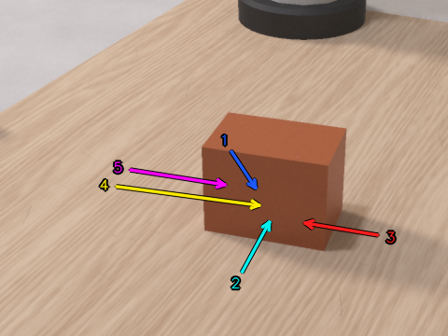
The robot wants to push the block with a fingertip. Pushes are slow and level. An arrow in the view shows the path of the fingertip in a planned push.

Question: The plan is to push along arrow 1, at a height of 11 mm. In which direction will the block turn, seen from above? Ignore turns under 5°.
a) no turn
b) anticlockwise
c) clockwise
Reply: b
